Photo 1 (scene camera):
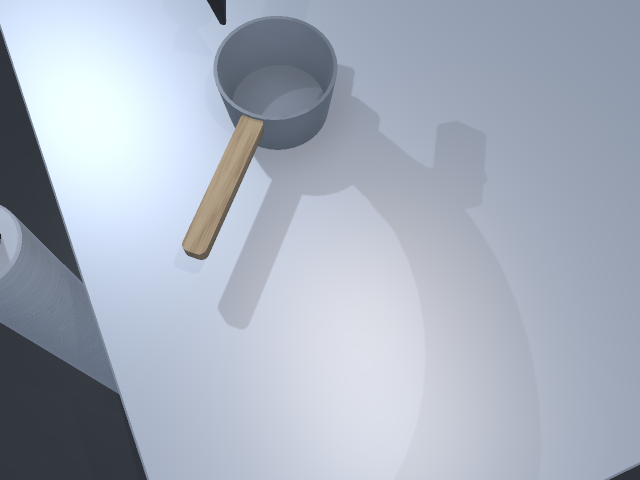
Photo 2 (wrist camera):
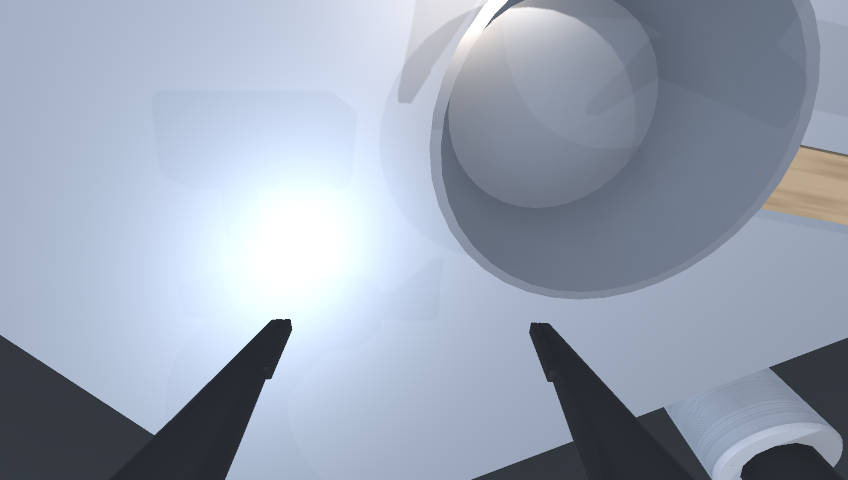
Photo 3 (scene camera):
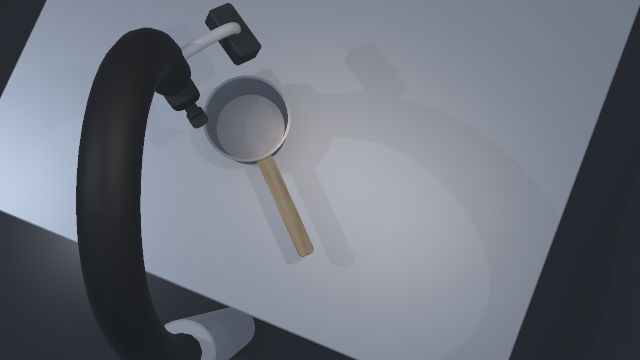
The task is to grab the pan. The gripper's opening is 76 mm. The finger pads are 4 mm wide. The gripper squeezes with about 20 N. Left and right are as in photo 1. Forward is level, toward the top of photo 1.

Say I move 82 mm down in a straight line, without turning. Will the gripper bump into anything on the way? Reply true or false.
true
